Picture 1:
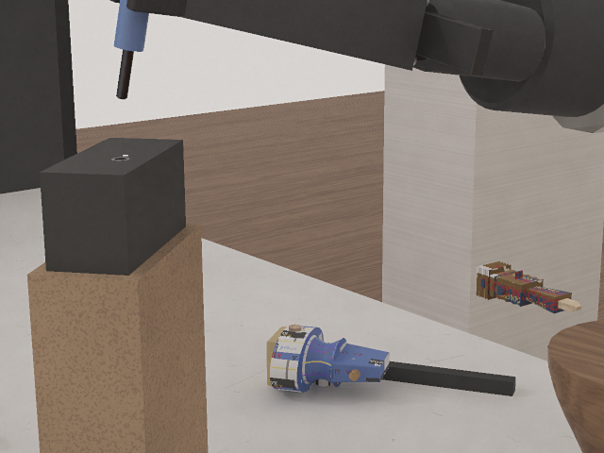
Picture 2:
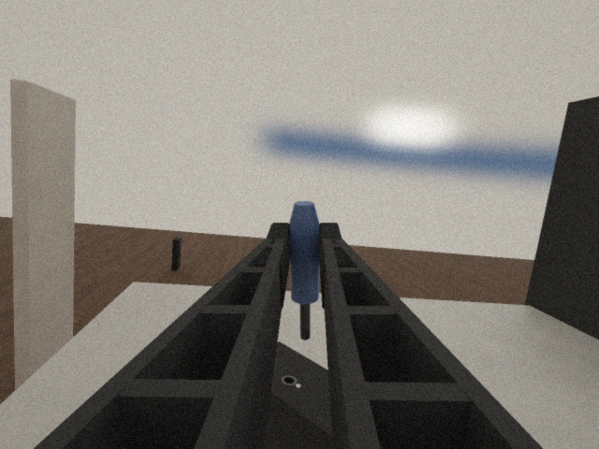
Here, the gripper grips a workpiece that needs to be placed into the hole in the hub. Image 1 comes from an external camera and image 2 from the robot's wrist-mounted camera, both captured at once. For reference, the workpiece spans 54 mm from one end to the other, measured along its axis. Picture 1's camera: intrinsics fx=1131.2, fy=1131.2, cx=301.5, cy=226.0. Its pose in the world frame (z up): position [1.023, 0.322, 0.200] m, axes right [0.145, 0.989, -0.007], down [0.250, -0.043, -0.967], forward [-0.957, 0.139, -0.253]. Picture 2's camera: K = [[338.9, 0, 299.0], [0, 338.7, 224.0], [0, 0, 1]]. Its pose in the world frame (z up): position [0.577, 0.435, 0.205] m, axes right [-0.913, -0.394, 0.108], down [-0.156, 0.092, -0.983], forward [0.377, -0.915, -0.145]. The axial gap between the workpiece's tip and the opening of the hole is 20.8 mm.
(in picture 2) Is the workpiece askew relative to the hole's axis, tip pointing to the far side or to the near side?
Far side
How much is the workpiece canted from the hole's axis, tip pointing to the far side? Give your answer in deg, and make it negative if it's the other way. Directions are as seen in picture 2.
9
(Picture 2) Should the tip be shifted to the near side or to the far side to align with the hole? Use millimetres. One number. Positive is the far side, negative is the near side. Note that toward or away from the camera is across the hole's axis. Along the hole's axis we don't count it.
3
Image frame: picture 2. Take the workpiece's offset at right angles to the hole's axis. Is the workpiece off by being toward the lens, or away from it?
Toward the lens, 3 mm.
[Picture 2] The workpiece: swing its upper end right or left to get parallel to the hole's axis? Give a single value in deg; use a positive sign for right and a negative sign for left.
6
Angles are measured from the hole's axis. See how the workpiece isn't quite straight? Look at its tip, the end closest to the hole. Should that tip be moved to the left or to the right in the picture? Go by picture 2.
Left
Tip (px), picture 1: [121, 98]
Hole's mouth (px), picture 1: [120, 159]
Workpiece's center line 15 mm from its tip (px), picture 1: [127, 56]
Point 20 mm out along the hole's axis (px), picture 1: [117, 102]
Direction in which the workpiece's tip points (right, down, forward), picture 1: [-0.18, 0.95, 0.27]
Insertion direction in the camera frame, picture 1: [0.01, 0.97, 0.25]
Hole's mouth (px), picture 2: [289, 380]
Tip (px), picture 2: [305, 338]
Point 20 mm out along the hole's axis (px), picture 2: [294, 334]
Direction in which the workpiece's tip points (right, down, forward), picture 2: [0.01, 0.96, 0.29]
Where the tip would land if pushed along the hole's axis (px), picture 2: [299, 386]
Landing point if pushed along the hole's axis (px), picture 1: [124, 156]
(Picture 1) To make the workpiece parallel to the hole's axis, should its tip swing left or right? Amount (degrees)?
11° right
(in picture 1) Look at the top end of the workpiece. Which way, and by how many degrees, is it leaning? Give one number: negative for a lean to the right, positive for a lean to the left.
-11°
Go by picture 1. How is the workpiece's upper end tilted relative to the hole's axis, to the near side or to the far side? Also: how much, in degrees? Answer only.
3° to the near side
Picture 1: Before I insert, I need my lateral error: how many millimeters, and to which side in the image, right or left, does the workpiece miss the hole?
1 mm, right
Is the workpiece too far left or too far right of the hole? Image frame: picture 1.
right
